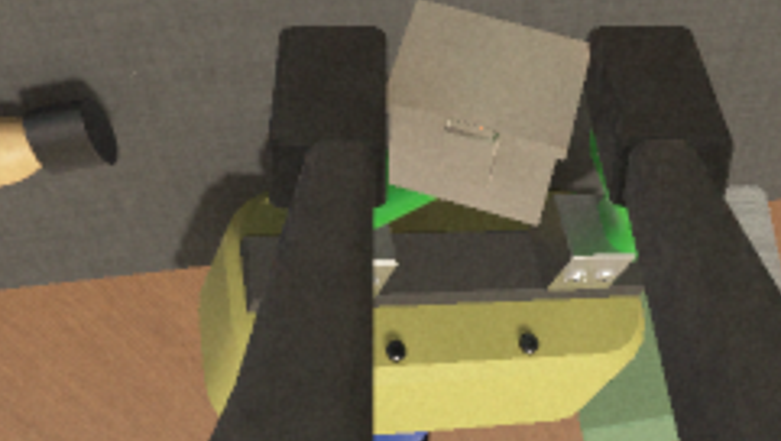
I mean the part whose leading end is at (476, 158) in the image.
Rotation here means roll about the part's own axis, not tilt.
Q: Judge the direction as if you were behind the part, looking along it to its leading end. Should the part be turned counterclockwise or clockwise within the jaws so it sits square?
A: counterclockwise
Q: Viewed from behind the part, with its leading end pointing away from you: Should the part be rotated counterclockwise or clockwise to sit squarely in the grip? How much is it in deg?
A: counterclockwise, 17°
